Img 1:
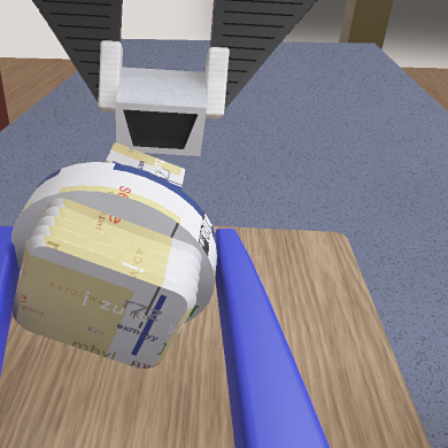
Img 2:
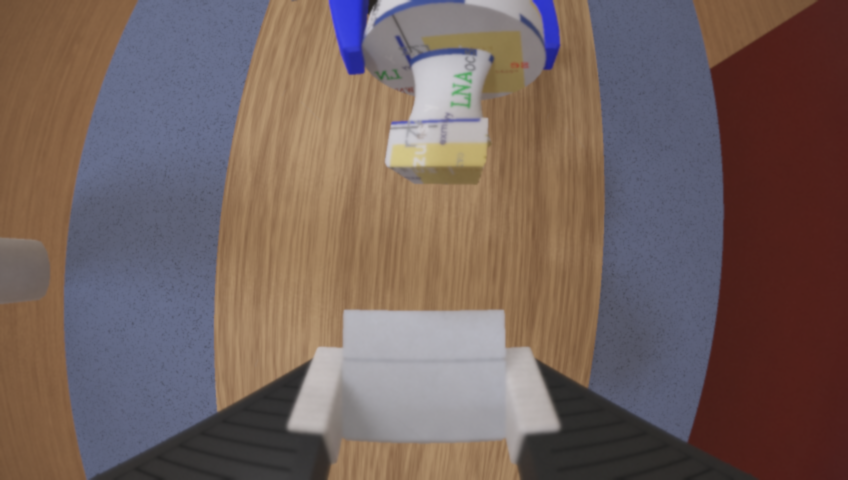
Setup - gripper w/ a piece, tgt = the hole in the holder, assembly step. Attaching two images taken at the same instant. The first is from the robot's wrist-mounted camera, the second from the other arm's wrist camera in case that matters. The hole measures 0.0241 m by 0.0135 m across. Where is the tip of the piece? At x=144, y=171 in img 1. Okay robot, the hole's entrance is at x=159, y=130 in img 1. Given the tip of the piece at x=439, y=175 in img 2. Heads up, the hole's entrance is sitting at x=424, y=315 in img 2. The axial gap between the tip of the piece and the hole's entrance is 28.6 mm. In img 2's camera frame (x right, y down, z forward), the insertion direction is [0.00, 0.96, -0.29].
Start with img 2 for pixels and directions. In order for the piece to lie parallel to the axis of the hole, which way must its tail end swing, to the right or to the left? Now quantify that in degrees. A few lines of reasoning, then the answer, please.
Tip at x=439, y=175
50 mm back along its center line: x=456, y=10
If it were straight, that would be at x=435, y=23
The difference has a component of 19.9 px to the right
At about 3.6 px/mm, that's 19.9 / 3.6 = 5.5 mm
Its tail end leans asin(5.5 / 50) = 6° that way, so its tip points to the left
Answer: 6° left
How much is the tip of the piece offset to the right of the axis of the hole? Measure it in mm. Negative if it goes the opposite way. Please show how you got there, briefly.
Tip at x=439, y=175, hole at x=424, y=315
Gap along the axis ≈ 28.6 mm
Pushed straight in, it lands at x=441, y=313
Its miss has a component of 17.6 px to the right
Scale that way ≈ 5.13 px/mm
Offset = 17.6 / 5.13 = 3.4 mm
Answer: 3.4
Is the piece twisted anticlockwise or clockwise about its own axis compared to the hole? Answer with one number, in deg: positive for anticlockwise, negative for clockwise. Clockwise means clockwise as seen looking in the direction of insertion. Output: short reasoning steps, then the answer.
Across its tip, its midline runs from x=396, y=175 to x=485, y=176
Matched to the hole, that would run from x=394, y=171 to x=485, y=180
So it's rolled about 16° clockwise
Answer: -16
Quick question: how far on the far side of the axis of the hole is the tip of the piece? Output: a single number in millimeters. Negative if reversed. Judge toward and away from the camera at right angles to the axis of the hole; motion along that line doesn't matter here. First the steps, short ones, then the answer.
Img 2: tip at x=439, y=175, hole at x=424, y=315
Img 1: tip at x=144, y=171, hole at x=159, y=130
Let g be the gap along the axis, d the offset away from img 2's camera, and s the offset to the right in img 2
s ≈ 3.4 mm
In img 2 it looks 28.9 mm out along the axis: 1.0 g - 0.09 d = 28.9
In img 1 it looks 11.3 mm out along the axis: 0.54 g + 0.84 d = 11.3
Solving: g = 28.5 mm, d = -4.8 mm
Answer: -4.8
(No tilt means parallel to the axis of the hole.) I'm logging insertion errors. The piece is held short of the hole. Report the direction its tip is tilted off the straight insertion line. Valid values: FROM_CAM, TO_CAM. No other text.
FROM_CAM
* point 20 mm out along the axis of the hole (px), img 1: x=156, y=167
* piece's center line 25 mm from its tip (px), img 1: x=127, y=222
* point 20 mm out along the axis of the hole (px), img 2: x=424, y=221
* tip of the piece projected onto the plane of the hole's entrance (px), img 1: x=149, y=116
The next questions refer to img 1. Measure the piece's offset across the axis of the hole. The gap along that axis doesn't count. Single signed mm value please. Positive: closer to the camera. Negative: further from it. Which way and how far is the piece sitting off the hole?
4.7
